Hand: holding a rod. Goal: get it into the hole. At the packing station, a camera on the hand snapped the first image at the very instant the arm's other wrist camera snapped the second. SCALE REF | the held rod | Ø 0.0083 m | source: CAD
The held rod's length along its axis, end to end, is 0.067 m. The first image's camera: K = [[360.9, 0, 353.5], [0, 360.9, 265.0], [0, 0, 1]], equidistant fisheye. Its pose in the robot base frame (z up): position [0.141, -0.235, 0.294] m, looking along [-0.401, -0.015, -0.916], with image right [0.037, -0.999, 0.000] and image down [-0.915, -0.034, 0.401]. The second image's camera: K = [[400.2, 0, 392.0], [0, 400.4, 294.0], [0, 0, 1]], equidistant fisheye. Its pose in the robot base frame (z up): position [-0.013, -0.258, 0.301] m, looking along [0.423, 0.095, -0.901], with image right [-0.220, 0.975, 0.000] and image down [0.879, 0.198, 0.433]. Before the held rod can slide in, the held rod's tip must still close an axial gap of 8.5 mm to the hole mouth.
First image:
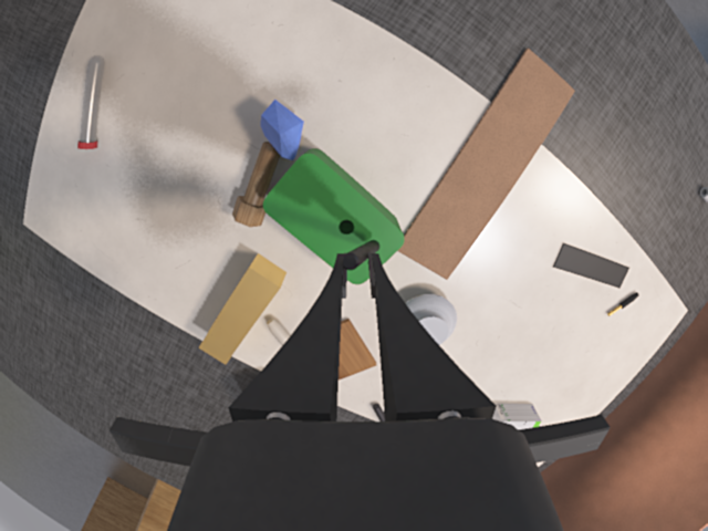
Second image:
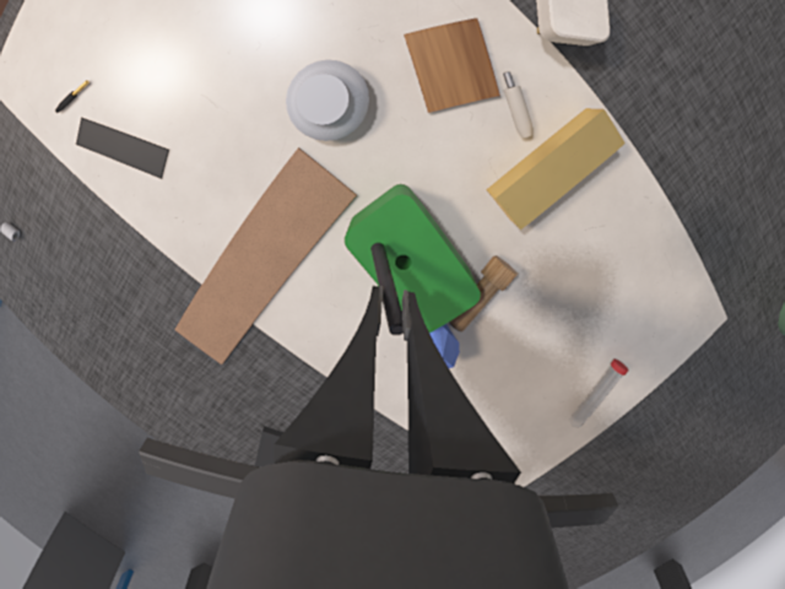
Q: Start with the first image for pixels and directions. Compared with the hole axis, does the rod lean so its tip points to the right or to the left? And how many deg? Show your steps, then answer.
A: Tip at (373, 246)
50 mm back along its center line: (357, 256)
If it were straight, that would be at (378, 281)
The difference has a component of 20.6 px to the left
At about 2.02 px/mm, that's 20.6 / 2.02 = 10.2 mm
Its rear end leans asin(10.2 / 50) = 12° that way, so its tip points to the right
So: Right, 12°
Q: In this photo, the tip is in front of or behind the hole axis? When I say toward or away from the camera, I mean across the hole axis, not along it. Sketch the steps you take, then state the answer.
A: The first image: tip at (373, 246), hole at (346, 227)
The second image: tip at (377, 247), hole at (403, 262)
Let g be the gap along the axis, d the offset away from the first image's camera, and s the offset to the right in the first image
s ≈ 16.7 mm
In the first image it looks 10.6 mm out along the axis: 0.3 g + 0.95 d - 0.11 s = 10.6
In the second image it looks -9.7 mm out along the axis: 0.36 g - 0.91 d - 0.19 s = -9.7
Solving: g = 8.3 mm, d = 10.5 mm
So: Behind
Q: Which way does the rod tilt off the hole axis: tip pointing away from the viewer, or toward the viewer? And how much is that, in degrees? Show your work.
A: Tip at (373, 246)
50 mm back along its center line: (357, 256)
If it were straight, that would be at (378, 281)
The difference has a component of 23.1 px toward the viewer
At about 1.84 px/mm, that's 23.1 / 1.84 = 12.6 mm
Its rear end leans asin(12.6 / 50) = 15° that way, so its tip points away from the viewer
So: Away, 15°
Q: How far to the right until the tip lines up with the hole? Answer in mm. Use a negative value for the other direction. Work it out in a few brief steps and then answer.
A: Tip at (373, 246), hole at (346, 227)
Gap along the axis ≈ 8.5 mm
Pushed straight in, it lands at (373, 241)
Its miss has a component of 25.9 px to the right
Scale that way ≈ 1.56 px/mm
Offset = 25.9 / 1.56 = 16.6 mm
So: -16.6
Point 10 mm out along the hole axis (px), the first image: (346, 232)
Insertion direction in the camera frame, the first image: [0.00, -0.40, 0.92]
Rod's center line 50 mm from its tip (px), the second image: (392, 306)
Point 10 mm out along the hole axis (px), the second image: (403, 268)
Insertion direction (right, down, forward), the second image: [0.00, -0.43, 0.90]
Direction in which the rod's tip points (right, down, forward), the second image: [-0.17, -0.66, 0.73]
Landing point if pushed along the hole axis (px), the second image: (378, 242)
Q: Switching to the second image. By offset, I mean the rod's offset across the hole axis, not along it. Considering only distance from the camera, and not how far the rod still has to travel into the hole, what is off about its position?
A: It is too close to the camera
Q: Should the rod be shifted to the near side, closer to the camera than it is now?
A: No
